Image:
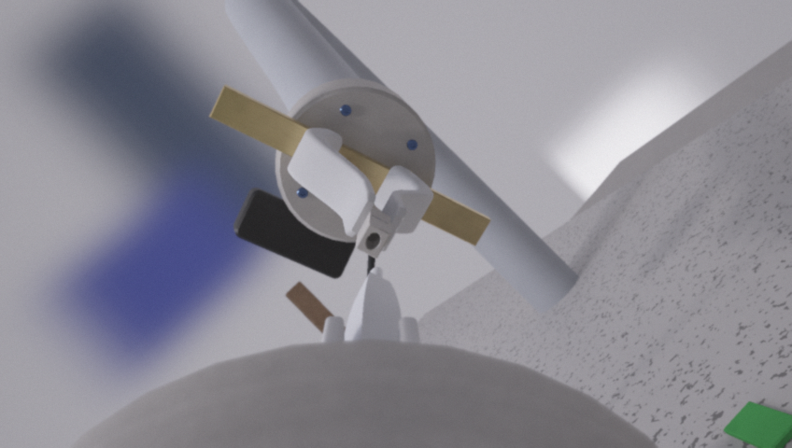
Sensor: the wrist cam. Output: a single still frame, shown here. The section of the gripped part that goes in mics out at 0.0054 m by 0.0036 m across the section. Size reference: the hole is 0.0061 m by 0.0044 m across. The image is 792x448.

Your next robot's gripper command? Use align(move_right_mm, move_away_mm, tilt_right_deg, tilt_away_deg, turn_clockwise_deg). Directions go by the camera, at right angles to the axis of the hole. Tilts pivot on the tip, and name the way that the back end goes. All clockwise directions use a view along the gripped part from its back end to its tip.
align(-1.4, -0.6, 0, 0, 1)

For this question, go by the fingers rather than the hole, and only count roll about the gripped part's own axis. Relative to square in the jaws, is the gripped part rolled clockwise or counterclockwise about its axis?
Clockwise

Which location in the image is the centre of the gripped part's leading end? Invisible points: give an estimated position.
(375,274)

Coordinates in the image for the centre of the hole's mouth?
(373,241)

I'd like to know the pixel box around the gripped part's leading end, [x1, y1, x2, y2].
[369, 267, 381, 281]

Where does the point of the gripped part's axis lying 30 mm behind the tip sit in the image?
(373,316)

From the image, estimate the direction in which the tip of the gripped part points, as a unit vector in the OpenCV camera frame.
[-0.01, -0.26, 0.97]

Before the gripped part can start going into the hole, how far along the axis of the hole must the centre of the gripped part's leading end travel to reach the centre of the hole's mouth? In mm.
29.7 mm

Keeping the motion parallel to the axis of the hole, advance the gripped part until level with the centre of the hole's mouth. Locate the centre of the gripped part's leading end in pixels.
(377,243)

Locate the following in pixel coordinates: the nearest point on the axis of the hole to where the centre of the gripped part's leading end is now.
(370,272)

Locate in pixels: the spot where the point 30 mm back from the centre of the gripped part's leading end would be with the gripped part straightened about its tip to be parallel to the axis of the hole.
(373,317)
